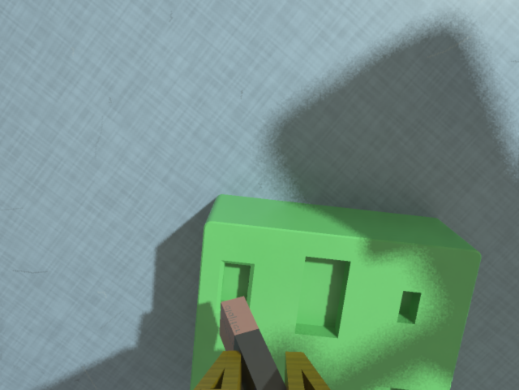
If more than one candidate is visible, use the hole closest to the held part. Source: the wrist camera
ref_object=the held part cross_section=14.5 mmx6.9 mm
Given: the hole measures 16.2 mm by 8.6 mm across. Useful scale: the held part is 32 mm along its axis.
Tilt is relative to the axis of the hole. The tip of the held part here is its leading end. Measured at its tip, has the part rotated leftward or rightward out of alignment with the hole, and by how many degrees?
Leftward, 26°

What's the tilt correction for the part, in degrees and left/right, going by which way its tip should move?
26° right

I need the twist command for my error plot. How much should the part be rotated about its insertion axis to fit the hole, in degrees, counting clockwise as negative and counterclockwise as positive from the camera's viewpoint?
-6°

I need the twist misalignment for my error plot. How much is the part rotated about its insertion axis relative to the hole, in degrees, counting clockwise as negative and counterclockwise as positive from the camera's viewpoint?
6°

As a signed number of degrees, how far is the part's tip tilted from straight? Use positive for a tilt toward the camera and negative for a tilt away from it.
+21°

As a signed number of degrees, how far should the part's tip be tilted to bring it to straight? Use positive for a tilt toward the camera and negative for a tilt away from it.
-21°

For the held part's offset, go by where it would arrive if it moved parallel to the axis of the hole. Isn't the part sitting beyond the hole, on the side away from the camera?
Yes

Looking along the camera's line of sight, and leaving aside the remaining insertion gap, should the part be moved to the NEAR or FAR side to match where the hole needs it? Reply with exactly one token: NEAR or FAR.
NEAR
